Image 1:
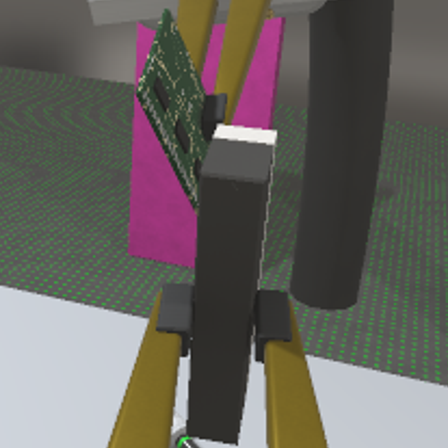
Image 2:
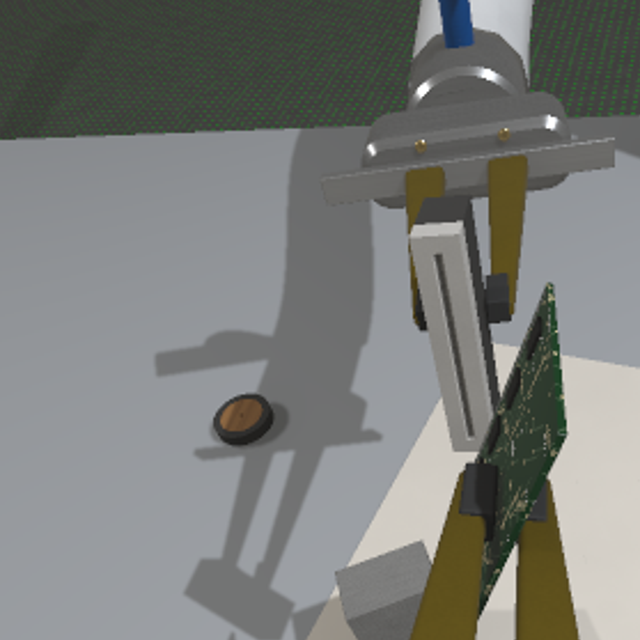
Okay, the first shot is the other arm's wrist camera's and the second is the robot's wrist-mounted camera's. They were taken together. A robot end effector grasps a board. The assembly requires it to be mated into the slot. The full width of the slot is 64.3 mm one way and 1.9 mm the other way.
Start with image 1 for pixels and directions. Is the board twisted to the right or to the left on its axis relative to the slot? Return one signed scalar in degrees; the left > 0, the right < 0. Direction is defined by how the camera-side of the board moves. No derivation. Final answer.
+25
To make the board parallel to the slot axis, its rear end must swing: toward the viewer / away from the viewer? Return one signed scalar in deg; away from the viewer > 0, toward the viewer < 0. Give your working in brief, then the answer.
Leading end at (186, 191)
50 mm back along its center line: (202, 106)
If it were straight, that would be at (215, 120)
The difference has a component of 10.1 px toward the viewer
At about 2.78 px/mm, that's 10.1 / 2.78 = 3.6 mm
Its rear end leans asin(3.6 / 50) = 4° that way, so its leading end points away from the viewer
Answer: +4
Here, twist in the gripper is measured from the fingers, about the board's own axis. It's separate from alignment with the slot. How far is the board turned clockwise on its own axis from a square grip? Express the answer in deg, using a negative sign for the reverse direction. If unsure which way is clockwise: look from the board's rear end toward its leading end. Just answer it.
+14
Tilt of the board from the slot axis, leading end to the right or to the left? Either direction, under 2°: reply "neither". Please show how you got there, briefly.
Leading end at (186, 191)
50 mm back along its center line: (202, 106)
If it were straight, that would be at (215, 120)
The difference has a component of 16.0 px to the left
At about 3.0 px/mm, that's 16.0 / 3.0 = 5.3 mm
Its rear end leans asin(5.3 / 50) = 6° that way, so its leading end points to the right
Answer: Right
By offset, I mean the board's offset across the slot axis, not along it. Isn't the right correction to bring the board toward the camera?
No
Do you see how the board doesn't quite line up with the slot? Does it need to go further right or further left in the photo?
It needs to go further right.
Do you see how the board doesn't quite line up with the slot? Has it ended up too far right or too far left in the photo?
It's ended up too far left.
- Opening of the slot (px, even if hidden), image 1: (234, 266)
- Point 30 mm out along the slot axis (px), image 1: (249, 207)
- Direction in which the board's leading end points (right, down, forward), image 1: [-0.11, 0.62, -0.78]
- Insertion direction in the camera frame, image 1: [-0.20, 0.53, -0.83]
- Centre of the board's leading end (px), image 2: (505, 392)
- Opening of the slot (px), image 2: (455, 355)
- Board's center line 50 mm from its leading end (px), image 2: (502, 529)
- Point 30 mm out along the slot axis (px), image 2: (439, 424)
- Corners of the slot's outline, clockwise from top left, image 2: (434, 258), (441, 258), (473, 436), (467, 436)
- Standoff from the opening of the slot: 24.7 mm
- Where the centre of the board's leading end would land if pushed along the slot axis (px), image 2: (513, 336)
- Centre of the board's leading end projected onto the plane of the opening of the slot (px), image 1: (168, 238)
